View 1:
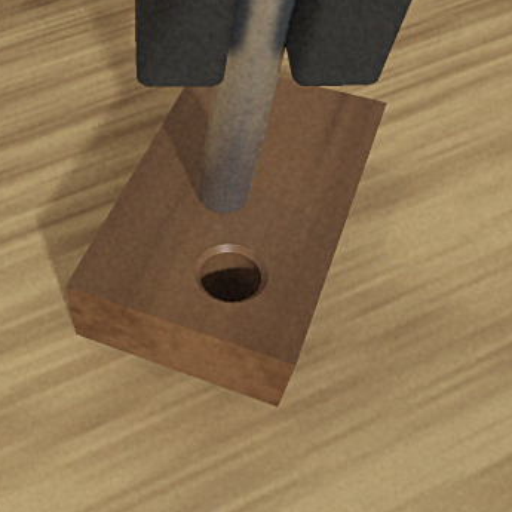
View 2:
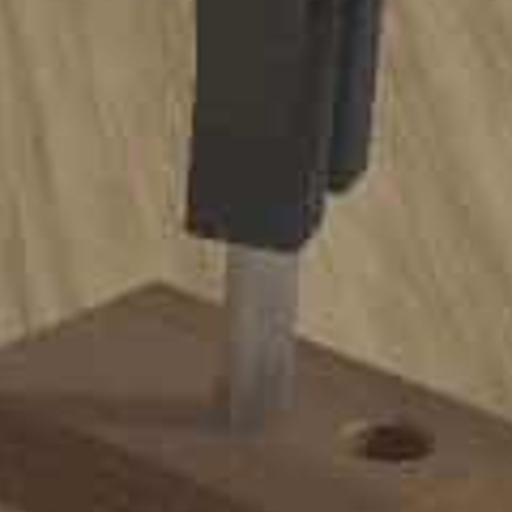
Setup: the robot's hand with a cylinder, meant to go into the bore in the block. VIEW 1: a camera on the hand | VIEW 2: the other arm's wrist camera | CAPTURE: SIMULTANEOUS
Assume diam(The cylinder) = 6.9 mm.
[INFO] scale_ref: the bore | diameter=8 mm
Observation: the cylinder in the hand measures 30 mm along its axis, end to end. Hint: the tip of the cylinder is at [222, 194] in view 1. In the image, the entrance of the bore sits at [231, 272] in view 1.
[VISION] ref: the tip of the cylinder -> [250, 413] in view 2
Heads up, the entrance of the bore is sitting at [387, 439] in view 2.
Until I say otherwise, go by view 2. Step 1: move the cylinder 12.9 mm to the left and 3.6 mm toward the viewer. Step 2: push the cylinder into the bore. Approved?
No. That move goes the wrong way. Swing the cylinder's rear end 2° to the left, pivoting on its bottom. Move the cylinder 12.9 mm to the right and 3.6 mm toward the viewer. Then guide it straight in.
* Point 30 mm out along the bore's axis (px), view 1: [272, 51]
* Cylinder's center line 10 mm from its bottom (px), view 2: [259, 315]
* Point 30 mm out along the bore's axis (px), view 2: [403, 140]
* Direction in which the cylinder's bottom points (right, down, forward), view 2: [-0.10, 0.92, 0.37]
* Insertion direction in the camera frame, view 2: [-0.06, 0.91, 0.40]
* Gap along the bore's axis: 0.3 mm
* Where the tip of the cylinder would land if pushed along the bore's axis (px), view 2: [250, 416]
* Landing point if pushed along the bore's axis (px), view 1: [222, 195]

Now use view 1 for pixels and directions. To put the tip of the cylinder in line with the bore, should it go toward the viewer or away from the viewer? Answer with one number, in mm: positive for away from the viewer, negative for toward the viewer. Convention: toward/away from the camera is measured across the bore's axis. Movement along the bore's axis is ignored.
-13.1

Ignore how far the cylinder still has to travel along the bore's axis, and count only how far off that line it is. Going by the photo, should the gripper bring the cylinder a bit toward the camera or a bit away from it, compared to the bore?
A bit toward the camera, 13.1 mm.

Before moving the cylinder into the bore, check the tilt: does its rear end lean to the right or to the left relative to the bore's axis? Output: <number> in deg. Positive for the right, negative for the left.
2

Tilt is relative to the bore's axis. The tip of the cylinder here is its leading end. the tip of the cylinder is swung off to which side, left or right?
left
